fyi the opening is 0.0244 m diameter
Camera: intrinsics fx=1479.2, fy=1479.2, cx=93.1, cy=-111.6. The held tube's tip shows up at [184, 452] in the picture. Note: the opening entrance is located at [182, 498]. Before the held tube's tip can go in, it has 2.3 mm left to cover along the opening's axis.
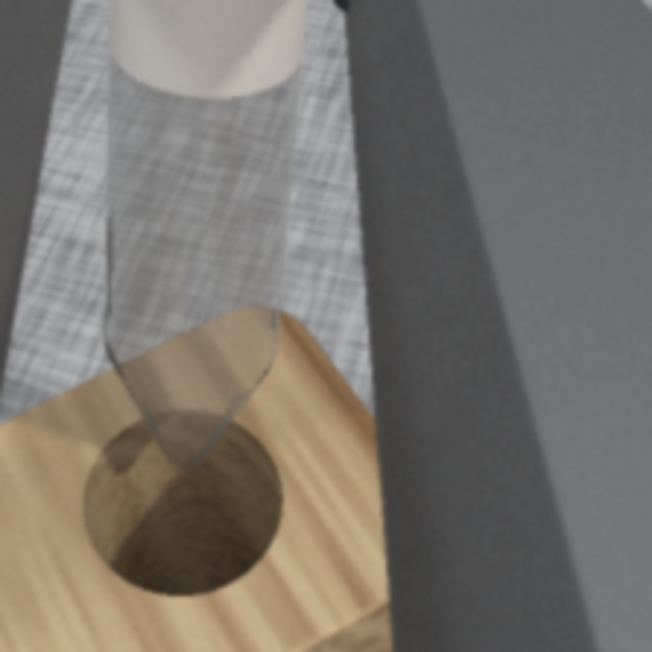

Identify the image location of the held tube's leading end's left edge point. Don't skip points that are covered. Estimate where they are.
[163, 453]

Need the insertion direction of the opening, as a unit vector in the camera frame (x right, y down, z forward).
[0.13, 0.79, 0.59]

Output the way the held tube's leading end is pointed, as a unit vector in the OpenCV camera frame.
[-0.01, 0.90, 0.44]

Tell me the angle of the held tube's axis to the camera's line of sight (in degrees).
43

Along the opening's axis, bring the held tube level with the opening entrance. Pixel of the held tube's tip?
[185, 463]

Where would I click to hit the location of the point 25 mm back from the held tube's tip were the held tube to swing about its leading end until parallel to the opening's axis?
[164, 326]

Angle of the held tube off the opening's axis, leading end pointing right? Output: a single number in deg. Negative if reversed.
-9

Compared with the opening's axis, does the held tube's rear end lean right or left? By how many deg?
9° right

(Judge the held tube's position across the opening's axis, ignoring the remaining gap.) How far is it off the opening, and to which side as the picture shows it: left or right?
1.1 mm to the right

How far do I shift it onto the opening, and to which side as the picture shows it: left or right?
1.1 mm to the left

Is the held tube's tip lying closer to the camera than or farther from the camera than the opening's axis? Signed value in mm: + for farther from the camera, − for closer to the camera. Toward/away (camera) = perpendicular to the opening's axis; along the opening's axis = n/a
+4.5

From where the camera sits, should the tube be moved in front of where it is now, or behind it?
in front

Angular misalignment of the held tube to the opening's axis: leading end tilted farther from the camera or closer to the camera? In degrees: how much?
10° closer

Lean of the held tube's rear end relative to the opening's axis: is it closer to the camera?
No
